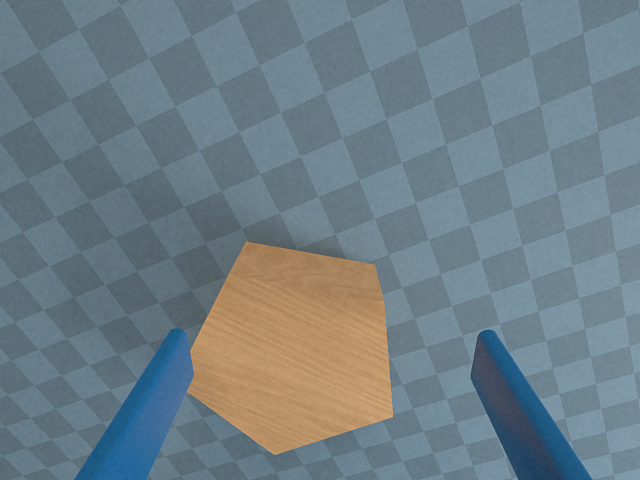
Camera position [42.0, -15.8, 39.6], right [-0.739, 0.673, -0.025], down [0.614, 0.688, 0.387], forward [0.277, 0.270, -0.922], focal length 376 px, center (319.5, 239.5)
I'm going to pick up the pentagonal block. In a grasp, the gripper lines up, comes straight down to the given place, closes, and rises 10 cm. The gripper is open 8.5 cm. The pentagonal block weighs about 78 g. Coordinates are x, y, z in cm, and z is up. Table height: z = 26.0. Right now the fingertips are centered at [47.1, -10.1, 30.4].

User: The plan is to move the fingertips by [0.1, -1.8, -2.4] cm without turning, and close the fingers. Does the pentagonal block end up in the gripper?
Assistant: Yes

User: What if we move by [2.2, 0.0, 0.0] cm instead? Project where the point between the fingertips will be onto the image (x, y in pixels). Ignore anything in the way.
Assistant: [279, 390]

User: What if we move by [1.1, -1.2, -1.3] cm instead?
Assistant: [281, 324]

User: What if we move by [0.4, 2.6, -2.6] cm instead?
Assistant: [366, 356]

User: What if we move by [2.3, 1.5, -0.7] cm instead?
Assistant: [308, 402]
